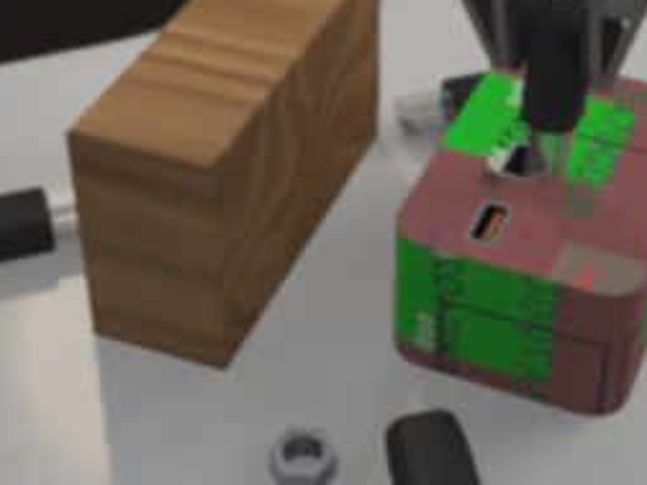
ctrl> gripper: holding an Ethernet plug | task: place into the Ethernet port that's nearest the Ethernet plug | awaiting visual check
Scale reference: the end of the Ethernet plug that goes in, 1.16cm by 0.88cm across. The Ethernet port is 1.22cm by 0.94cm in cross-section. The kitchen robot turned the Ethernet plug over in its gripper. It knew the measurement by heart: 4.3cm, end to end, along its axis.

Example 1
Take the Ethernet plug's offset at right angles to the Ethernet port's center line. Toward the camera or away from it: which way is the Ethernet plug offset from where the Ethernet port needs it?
Toward
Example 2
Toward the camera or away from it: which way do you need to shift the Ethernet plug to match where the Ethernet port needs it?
Away
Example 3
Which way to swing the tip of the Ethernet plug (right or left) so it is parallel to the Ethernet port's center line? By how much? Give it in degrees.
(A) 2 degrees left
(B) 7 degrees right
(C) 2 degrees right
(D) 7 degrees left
C
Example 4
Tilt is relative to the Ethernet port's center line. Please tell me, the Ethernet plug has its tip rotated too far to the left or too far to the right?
Too far to the left.
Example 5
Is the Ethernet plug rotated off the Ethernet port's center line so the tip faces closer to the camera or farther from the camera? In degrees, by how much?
Closer, 1 degree
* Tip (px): (544, 165)
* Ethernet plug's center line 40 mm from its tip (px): (565, 21)
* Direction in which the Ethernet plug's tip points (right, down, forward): [-0.10, 0.83, 0.56]
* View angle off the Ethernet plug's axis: 53 degrees
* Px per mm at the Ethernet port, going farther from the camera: 2.6
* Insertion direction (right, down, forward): [-0.06, 0.82, 0.57]
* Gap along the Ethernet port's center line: 0.3 cm
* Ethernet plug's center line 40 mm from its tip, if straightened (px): (558, 22)
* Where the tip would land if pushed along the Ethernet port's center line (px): (543, 175)
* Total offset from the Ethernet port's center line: 0.7 cm
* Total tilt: 3 degrees
